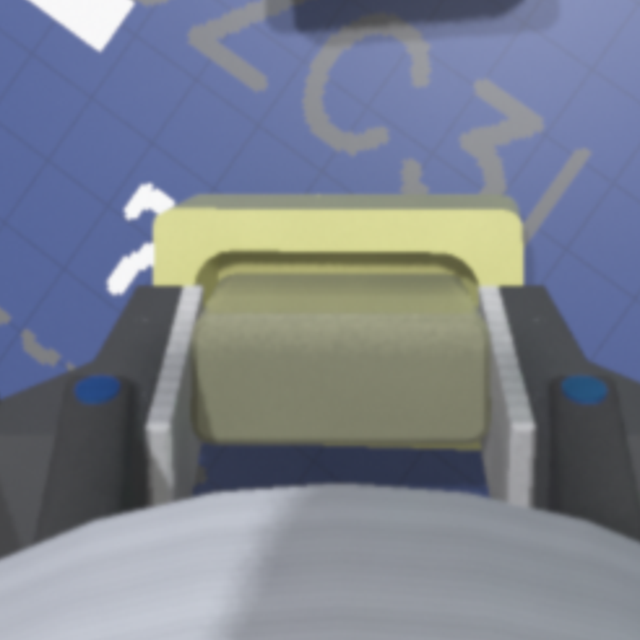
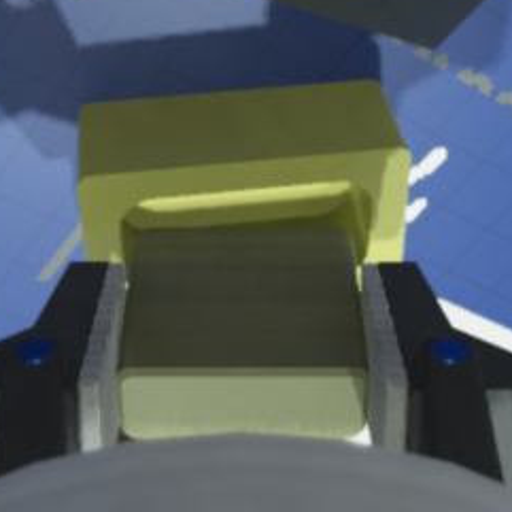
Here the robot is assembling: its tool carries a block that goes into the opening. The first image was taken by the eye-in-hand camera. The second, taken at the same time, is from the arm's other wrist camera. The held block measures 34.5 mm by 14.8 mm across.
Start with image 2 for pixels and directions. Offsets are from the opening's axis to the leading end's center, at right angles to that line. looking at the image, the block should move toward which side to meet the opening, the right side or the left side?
the right side
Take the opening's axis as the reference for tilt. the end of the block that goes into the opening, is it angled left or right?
right
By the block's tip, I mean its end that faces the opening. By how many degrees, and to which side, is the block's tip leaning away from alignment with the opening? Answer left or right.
7 degrees, right
